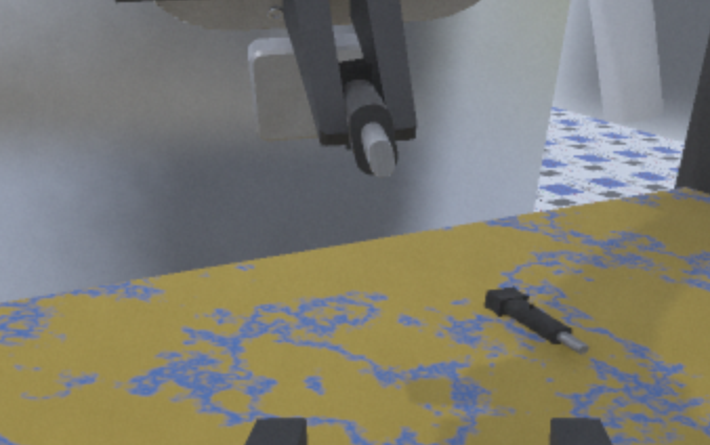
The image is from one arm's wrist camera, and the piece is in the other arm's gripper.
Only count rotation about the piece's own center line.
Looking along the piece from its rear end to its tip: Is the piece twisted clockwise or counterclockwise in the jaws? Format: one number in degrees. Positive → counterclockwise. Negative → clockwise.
-6
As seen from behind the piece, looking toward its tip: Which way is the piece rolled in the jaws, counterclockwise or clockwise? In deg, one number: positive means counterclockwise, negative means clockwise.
-6
